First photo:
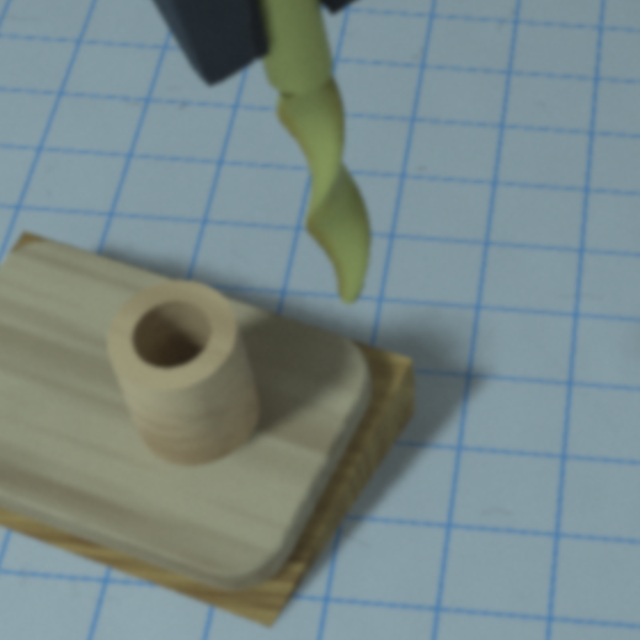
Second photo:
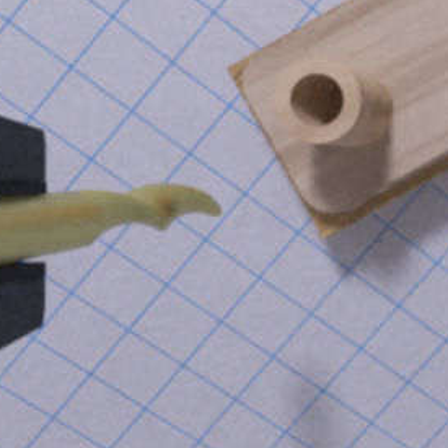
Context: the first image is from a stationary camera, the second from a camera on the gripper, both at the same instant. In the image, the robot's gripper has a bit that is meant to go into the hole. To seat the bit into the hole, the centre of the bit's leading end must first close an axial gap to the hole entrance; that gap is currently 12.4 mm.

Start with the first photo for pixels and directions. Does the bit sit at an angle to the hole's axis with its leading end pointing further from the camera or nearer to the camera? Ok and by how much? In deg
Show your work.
If it were straight, the bit would be seen about 35° from end-on
It's seen about 41° from end-on
Its tail end leans 41 - 35 = 6° further from the camera, so its leading end points nearer to the camera
So: nearer, 6°
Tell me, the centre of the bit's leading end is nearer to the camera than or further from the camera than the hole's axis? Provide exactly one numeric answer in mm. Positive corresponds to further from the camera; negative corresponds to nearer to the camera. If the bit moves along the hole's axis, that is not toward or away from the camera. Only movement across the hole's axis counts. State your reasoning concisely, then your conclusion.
The first photo: leading end at [351, 280], hole at [171, 334]
The second photo: leading end at [202, 201], hole at [317, 99]
Let g be the gap along the axis, d the offset away from the first photo's camera, and s the offset to the right in the first photo
s ≈ 25.4 mm
In the first photo it looks -1.0 mm out along the axis: 0.57 g + 0.82 d - 0.05 s = -1.0
In the second photo it looks 15.8 mm out along the axis: 0.4 g - 0.91 d + 0.13 s = 15.8
Solving: g = 12.4 mm, d = -8.3 mm
So: -8.3
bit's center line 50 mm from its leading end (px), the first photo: [285, 11]
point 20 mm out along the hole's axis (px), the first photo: [143, 252]
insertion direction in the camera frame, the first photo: [0.09, 0.61, 0.79]
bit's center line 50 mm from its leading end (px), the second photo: [22, 227]
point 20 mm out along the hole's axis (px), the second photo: [270, 89]
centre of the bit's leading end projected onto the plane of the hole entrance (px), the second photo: [236, 199]
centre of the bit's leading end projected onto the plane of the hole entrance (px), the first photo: [362, 330]
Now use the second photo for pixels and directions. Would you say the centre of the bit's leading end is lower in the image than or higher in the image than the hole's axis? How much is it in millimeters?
lower, 21.9 mm
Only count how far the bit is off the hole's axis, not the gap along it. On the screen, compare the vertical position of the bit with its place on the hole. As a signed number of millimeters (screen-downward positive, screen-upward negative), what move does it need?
-21.9 mm
